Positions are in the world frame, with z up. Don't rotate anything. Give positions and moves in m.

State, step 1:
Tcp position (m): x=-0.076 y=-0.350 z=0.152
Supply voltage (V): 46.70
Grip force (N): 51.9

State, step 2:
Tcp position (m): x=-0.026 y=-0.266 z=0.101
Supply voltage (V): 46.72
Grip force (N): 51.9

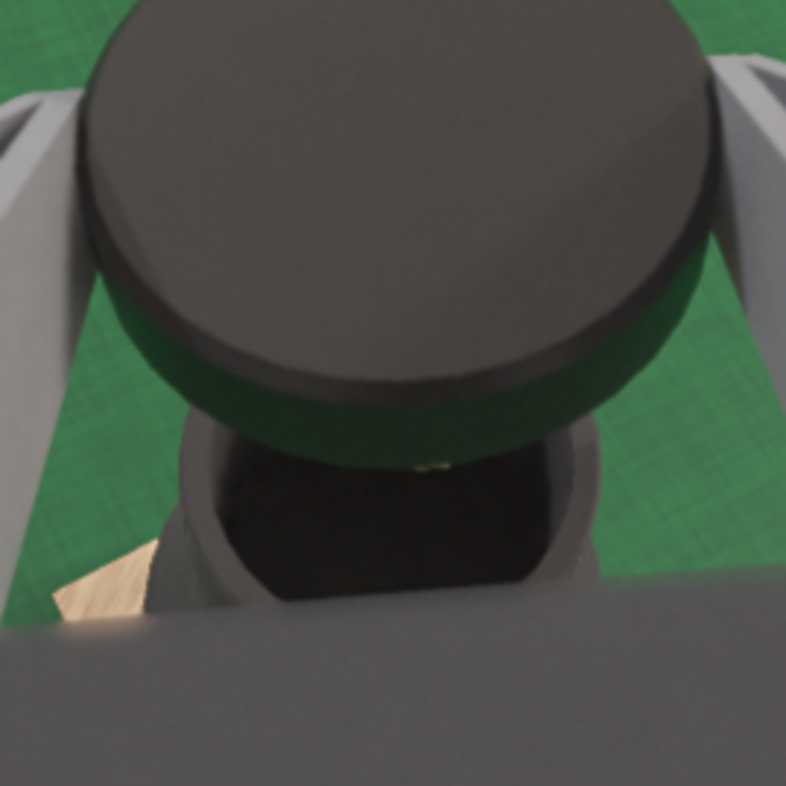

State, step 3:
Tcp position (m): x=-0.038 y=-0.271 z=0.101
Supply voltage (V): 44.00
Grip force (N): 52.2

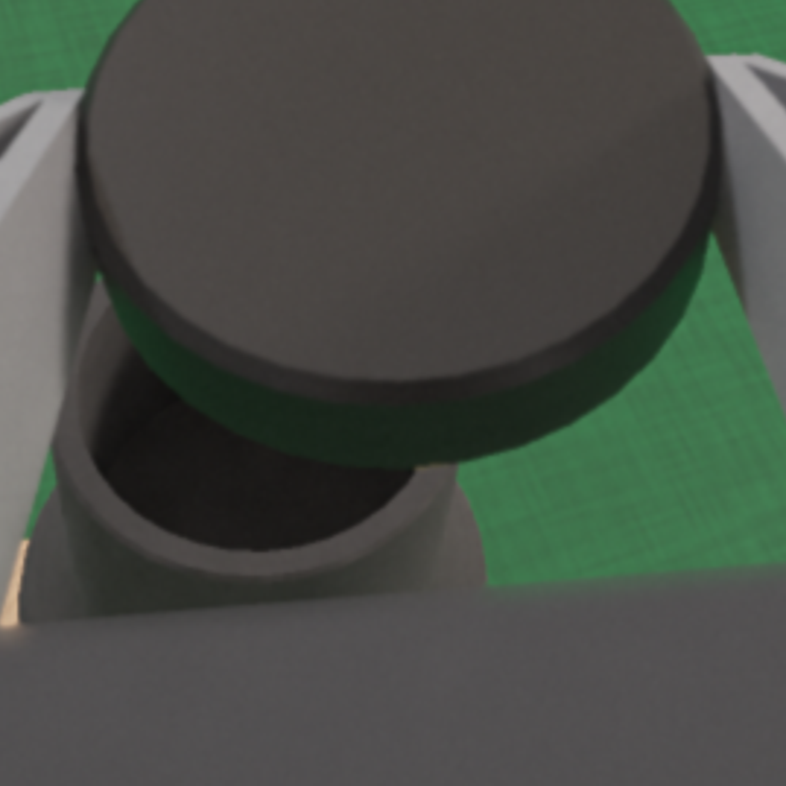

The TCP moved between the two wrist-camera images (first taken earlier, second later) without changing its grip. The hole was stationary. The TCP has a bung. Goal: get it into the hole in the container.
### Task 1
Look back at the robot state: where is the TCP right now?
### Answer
x=-0.038 y=-0.271 z=0.101
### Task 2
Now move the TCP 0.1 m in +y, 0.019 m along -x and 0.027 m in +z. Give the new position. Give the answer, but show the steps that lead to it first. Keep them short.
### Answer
Now at x=-0.038 y=-0.271 z=0.101
Move by x=-0.019 y=0.100 z=0.027
x: -0.038 - 0.019 = -0.057
y: -0.271 + 0.100 = -0.171
z: 0.101 + 0.027 = 0.128
Answer: x=-0.057 y=-0.171 z=0.128
